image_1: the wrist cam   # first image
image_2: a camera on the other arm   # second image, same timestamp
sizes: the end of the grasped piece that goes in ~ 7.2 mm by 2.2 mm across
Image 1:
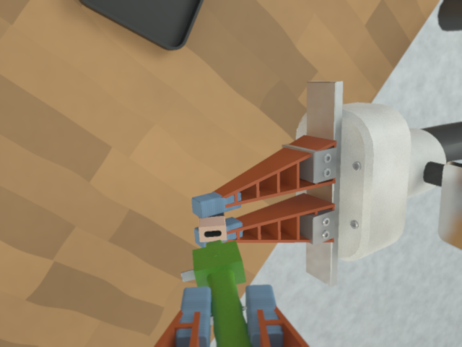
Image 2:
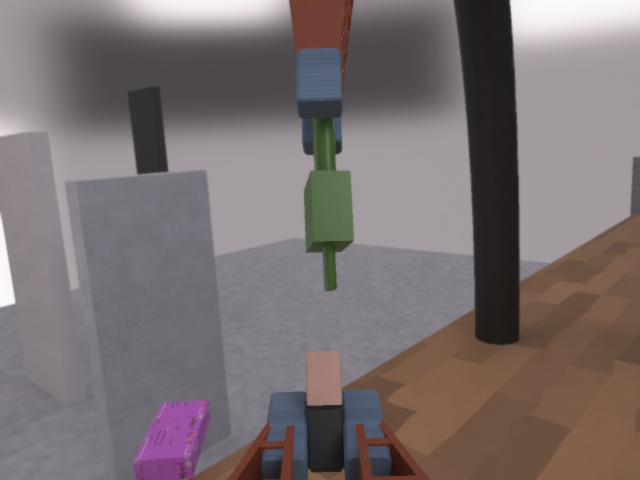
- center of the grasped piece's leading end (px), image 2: (330, 290)
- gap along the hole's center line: 14 mm
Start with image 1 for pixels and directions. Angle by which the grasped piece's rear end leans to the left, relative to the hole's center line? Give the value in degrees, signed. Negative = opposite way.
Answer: -3
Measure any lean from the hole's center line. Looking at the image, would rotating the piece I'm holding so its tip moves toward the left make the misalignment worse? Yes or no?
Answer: Yes
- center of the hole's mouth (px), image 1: (212, 233)
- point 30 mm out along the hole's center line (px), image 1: (215, 268)
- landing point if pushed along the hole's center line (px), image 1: (213, 229)
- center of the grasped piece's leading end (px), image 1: (214, 243)
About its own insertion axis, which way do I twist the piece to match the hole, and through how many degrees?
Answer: Clockwise, through 7 degrees.
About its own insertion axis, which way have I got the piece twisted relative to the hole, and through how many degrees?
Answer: Counterclockwise, through 7 degrees.
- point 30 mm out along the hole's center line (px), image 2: (319, 220)
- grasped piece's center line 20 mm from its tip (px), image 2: (326, 204)
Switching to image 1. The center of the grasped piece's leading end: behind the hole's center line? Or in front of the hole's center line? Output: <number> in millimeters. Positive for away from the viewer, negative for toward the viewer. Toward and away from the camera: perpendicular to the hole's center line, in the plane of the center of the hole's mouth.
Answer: -2
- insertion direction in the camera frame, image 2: [0.03, 0.98, -0.21]
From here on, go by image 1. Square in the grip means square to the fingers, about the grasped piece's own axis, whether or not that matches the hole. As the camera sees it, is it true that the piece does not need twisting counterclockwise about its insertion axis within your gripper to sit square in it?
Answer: Yes
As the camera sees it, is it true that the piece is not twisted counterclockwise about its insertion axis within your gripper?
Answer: No
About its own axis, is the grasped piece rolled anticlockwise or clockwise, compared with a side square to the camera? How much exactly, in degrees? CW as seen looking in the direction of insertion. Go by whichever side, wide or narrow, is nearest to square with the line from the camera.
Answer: anticlockwise, 1°
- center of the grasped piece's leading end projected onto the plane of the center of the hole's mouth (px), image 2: (332, 351)
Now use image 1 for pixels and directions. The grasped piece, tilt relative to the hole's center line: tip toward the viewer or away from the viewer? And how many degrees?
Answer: toward, 1°
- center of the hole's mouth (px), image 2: (323, 351)
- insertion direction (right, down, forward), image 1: [-0.08, -0.27, 0.96]
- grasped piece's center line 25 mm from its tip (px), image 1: (220, 276)
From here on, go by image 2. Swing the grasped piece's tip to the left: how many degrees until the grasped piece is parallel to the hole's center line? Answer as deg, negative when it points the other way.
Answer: 1
